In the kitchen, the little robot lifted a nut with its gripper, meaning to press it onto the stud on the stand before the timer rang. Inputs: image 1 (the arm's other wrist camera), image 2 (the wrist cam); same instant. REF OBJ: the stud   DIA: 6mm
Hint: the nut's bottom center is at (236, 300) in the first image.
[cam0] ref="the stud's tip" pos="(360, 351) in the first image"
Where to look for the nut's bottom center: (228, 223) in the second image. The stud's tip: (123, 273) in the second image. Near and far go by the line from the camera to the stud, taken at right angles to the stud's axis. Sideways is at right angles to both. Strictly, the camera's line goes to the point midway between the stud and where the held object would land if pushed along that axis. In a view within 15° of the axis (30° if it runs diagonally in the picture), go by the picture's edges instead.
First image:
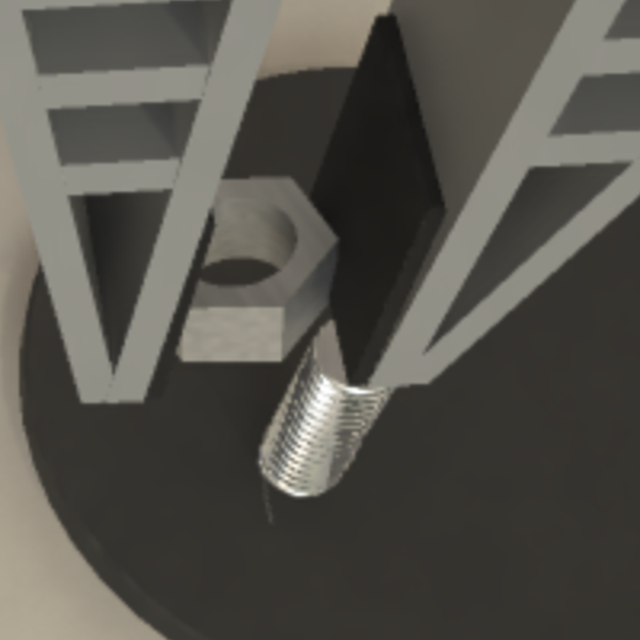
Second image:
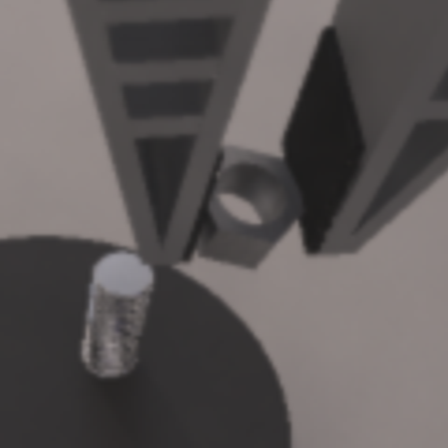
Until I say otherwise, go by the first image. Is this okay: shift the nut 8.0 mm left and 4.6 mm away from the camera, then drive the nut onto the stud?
No. That move goes the wrong way. Tilt the nut's top 15° right and 3° toward the camera, pivoting on its bottom. Move the nut 8.0 mm right and 4.6 mm away from the camera. Then push it straight on.

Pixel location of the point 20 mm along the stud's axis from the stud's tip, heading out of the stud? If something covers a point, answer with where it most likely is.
(469, 156)

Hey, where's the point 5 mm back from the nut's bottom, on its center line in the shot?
(236, 243)

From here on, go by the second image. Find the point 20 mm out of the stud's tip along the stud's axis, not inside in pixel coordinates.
(149, 125)

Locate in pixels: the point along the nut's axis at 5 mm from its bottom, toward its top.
(251, 193)

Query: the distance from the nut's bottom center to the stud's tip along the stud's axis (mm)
6.7 mm

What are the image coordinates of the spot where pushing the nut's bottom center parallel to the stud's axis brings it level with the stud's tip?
(216, 268)

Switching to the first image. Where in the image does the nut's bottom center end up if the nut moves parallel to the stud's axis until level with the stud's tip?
(211, 358)
